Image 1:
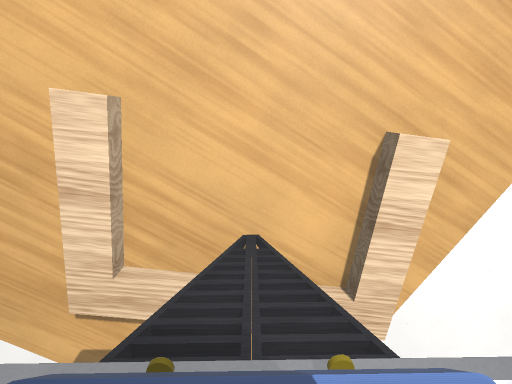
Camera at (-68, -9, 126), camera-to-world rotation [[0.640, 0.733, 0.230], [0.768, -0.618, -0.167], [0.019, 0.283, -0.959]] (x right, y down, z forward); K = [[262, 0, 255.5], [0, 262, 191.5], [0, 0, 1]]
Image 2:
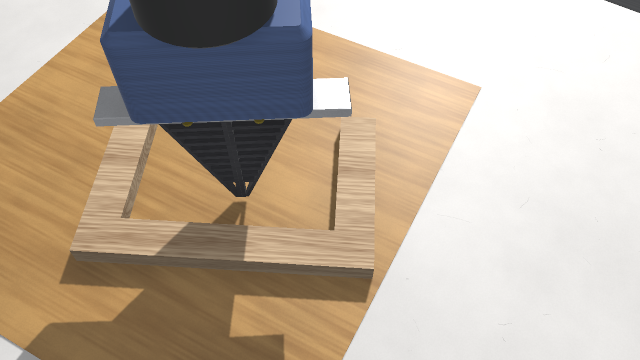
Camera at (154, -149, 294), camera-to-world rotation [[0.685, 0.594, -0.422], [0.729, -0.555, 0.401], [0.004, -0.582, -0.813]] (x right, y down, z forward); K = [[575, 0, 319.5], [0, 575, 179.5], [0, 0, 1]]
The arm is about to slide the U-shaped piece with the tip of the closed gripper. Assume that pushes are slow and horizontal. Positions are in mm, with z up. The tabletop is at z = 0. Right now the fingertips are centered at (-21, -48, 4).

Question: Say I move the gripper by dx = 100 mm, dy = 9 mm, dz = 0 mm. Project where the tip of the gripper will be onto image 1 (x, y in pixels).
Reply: (371, 346)

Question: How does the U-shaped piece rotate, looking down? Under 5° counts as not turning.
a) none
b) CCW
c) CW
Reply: c

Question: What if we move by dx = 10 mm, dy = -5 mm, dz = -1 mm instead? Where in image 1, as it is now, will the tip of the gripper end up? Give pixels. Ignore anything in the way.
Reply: (255, 255)
